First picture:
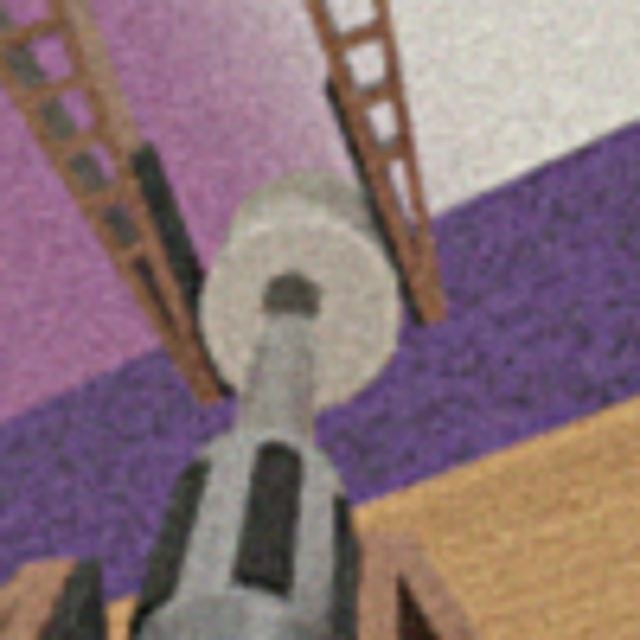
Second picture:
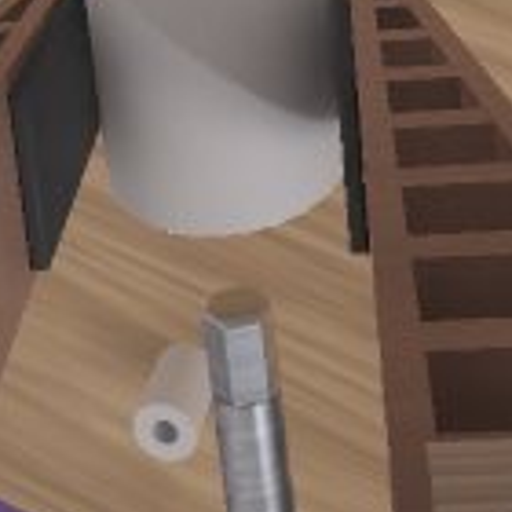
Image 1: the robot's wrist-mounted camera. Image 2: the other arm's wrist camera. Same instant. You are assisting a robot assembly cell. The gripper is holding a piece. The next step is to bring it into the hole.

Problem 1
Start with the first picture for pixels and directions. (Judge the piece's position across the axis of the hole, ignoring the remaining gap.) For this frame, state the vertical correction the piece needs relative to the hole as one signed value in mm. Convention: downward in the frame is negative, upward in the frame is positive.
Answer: +1.6 mm
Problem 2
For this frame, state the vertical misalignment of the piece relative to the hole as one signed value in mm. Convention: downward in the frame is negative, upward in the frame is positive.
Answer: -1.6 mm
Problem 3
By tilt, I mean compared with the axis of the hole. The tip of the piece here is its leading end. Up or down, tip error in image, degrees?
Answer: Down 2°
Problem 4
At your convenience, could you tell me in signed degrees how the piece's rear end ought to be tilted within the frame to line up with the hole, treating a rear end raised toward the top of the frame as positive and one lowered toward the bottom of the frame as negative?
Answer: -2°
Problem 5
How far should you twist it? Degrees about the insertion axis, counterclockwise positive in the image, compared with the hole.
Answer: +14
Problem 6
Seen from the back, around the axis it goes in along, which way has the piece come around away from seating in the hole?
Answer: Clockwise
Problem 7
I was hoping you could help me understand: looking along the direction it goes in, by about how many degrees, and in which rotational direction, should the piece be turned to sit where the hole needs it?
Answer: 14° counterclockwise
